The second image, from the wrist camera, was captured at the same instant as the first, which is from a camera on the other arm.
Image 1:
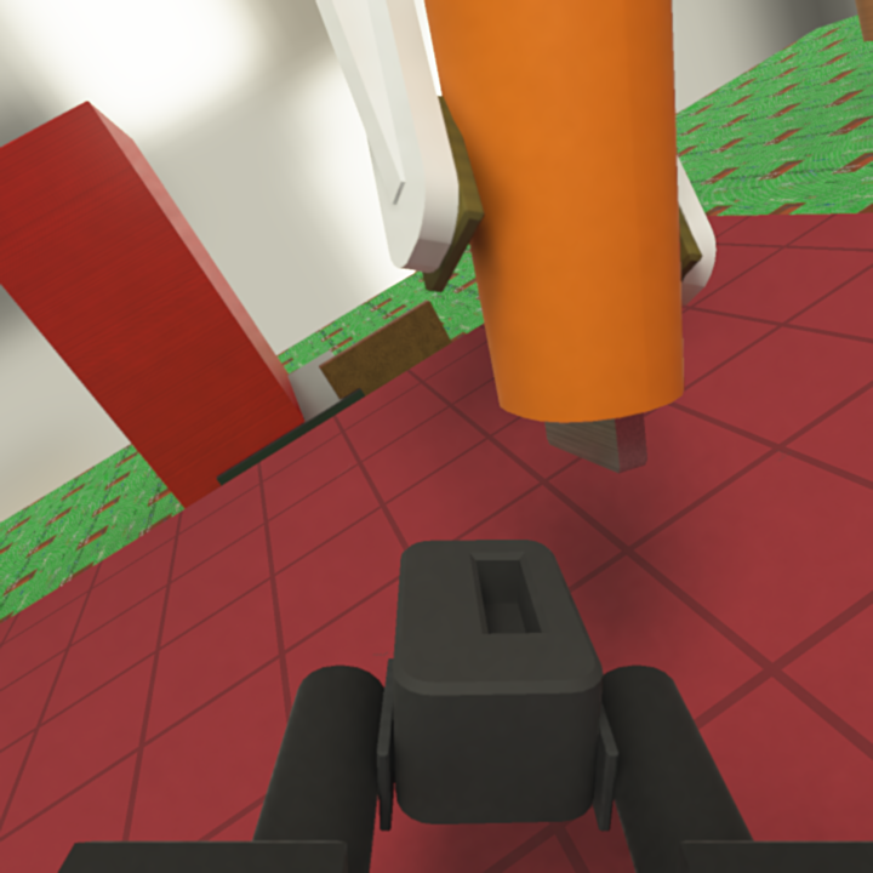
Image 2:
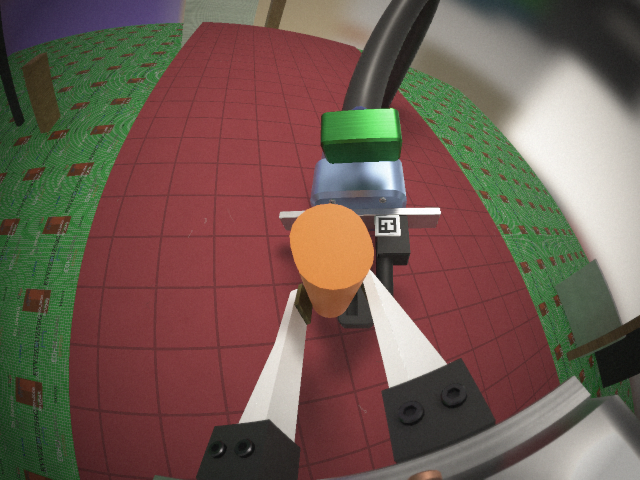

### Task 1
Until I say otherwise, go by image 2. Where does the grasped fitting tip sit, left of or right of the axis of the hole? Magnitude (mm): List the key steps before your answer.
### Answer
Tip at (329, 299), hole at (351, 300)
Gap along the axis ≈ 15.9 mm
Pushed straight in, it lands at (333, 305)
Its miss has a component of 18.5 px left
Scale that way ≈ 1.71 px/mm
Offset = 18.5 / 1.71 = 10.8 mm
So: 10.8 mm left

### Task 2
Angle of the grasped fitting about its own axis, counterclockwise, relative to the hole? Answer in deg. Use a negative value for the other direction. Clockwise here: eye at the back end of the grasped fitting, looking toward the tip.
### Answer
+19

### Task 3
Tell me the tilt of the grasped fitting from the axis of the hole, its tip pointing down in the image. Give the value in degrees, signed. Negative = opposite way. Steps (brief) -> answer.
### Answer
Tip at (329, 299)
50 mm back along its center line: (330, 266)
If it were straight, that would be at (307, 264)
The difference has a component of 2.1 px down in the image
At about 2.63 px/mm, that's 2.1 / 2.63 = 0.8 mm
Its back end leans asin(0.8 / 50) = 1° that way, so its tip points up in the image
So: -1

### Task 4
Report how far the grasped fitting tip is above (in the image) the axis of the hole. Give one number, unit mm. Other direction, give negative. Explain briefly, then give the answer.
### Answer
Tip at (329, 299), hole at (351, 300)
Gap along the axis ≈ 15.9 mm
Pushed straight in, it lands at (333, 305)
Its miss has a component of 4.5 px down in the image
Scale that way ≈ 1.66 px/mm
Offset = 4.5 / 1.66 = 2.7 mm
So: -2.7

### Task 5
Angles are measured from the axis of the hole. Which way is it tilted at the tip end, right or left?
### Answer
left

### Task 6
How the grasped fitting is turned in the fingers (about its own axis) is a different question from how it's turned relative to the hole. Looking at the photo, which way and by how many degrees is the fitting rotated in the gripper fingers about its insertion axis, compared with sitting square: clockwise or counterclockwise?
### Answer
clockwise, 2°

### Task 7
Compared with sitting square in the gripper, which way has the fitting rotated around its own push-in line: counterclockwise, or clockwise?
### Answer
It has rotated clockwise, by 2 degrees.
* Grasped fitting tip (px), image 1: (593, 454)
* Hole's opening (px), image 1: (505, 587)
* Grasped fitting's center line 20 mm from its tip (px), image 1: (574, 286)
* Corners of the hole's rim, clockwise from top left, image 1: (475, 555), (519, 554), (543, 628), (488, 629)
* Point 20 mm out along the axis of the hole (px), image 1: (510, 429)
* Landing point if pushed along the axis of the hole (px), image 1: (586, 573)
